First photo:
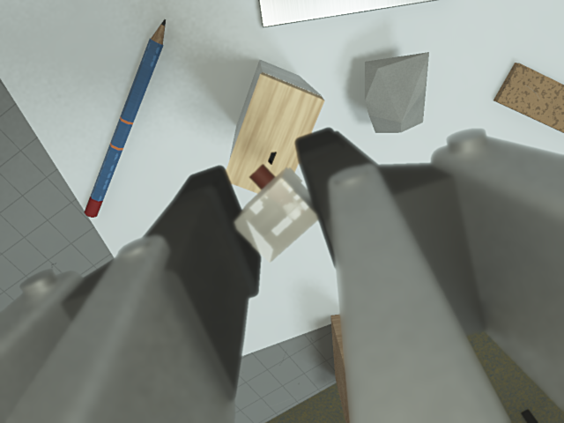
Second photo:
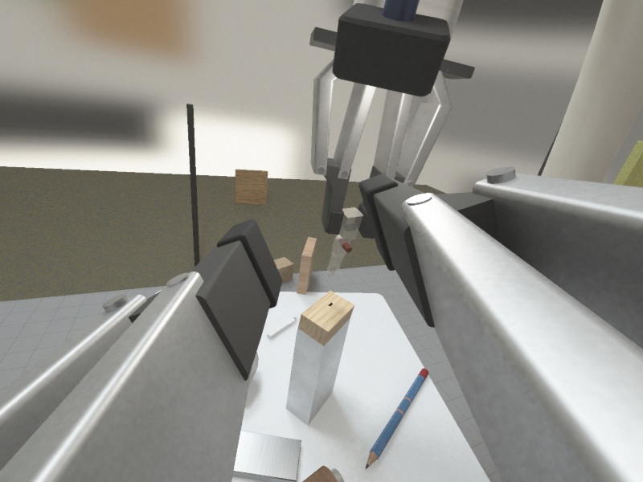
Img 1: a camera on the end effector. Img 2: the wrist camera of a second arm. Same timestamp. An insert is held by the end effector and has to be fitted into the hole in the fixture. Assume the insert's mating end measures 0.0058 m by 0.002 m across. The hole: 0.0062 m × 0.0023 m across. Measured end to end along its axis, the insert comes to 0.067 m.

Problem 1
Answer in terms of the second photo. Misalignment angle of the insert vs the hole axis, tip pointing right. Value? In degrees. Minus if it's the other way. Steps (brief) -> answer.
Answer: Tip at [330, 276]
50 mm back along its center line: [345, 230]
If it were straight, that would be at [344, 225]
The difference has a component of 2.4 px right
At about 1.28 px/mm, that's 2.4 / 1.28 = 1.9 mm
Its tail end leans asin(1.9 / 50) = 2° that way, so its tip points left
=> -2
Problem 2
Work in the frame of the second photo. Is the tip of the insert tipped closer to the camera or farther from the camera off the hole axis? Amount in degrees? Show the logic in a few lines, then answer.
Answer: If it were straight, the insert would be seen about 56° from end-on
It's seen about 47° from end-on
Its tail end leans 56 - 47 = 9° closer to the camera, so its tip points farther from the camera
=> Farther, 9°
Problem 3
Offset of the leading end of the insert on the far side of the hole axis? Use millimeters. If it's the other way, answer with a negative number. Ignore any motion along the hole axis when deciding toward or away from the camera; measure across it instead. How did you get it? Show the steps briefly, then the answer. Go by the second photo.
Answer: The second photo: tip at [330, 276], hole at [330, 304]
The first photo: tip at [287, 179], hole at [271, 157]
Let g be the gap along the axis, d the offset away from the second photo's camera, and s the offset to the right in the second photo
s ≈ -6.8 mm
In the second photo it looks 23.3 mm out along the axis: 0.78 g + 0.63 d + 0.01 s = 23.3
In the first photo it looks 7.0 mm out along the axis: 0.24 g + 0.96 d + 0.16 s = 7.0
Solving: g = 29.0 mm, d = 1.2 mm
=> 1.2
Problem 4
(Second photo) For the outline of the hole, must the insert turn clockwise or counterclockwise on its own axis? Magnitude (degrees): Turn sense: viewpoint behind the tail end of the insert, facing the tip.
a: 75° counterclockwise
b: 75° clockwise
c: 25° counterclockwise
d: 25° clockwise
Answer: c
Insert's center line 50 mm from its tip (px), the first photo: [280, 206]
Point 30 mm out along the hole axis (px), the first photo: [268, 177]
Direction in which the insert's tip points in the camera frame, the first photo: [0.05, -0.20, 0.98]
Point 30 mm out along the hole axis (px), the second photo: [338, 278]
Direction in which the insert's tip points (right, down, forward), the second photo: [-0.21, 0.78, 0.59]
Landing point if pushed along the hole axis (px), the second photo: [323, 301]
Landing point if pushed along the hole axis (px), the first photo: [287, 160]
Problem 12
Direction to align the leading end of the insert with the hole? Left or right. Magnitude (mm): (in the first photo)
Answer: Left, 6.8 mm
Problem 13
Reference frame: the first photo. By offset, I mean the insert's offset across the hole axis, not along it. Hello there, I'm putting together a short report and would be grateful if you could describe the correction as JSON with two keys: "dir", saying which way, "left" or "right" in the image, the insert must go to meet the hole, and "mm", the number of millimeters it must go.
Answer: {"dir": "left", "mm": 6.8}
